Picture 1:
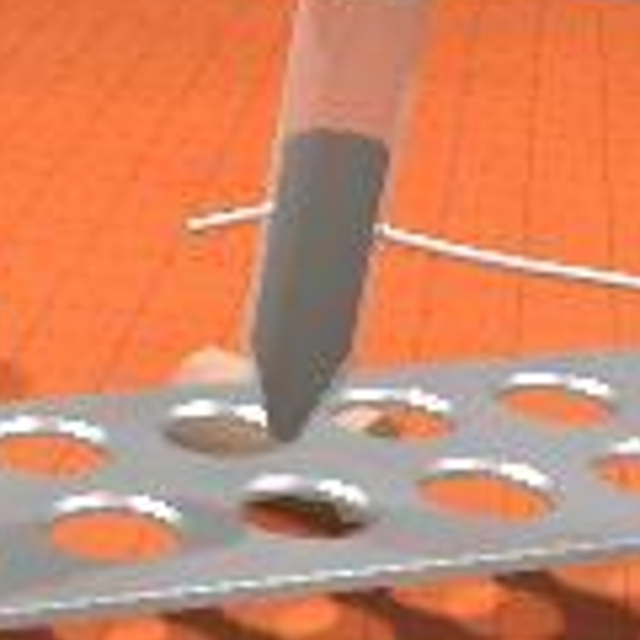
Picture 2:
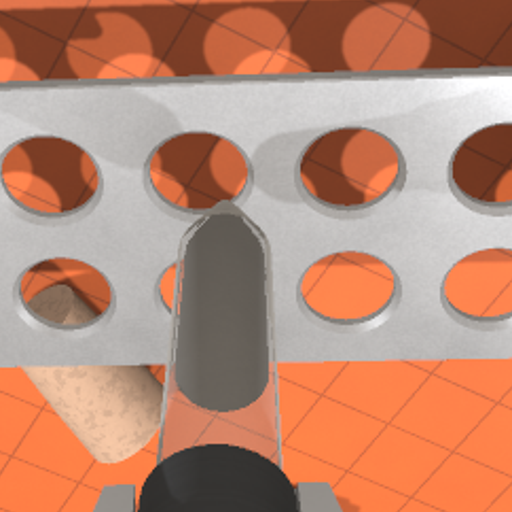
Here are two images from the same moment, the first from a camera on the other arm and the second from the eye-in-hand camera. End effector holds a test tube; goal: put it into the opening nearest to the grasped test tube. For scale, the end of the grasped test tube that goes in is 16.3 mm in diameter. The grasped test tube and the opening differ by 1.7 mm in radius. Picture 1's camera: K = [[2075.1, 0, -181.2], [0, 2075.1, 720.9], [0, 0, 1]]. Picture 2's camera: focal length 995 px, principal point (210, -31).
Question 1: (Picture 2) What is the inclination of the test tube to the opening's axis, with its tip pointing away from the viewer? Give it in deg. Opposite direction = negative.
+6
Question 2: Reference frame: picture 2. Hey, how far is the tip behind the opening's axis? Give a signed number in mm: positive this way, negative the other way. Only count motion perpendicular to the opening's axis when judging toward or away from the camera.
-1.6
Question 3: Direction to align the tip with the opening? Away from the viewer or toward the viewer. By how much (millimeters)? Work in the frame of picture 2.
1.6 mm away
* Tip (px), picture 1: (282, 440)
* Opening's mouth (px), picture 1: (304, 506)
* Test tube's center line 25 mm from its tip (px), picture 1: (312, 282)
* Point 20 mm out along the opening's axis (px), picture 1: (321, 380)
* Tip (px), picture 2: (225, 209)
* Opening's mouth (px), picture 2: (198, 178)
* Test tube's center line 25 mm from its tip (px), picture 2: (223, 291)
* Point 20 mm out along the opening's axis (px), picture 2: (194, 244)
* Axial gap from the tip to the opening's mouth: 11.6 mm
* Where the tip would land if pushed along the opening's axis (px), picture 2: (226, 172)
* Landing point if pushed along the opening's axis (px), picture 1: (272, 513)
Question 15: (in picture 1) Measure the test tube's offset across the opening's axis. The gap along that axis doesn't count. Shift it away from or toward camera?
Away
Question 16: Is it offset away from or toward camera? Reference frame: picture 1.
Toward
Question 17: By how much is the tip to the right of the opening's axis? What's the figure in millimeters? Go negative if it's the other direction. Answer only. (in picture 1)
-4.4
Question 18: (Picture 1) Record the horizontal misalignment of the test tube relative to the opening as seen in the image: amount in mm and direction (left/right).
4.4 mm left
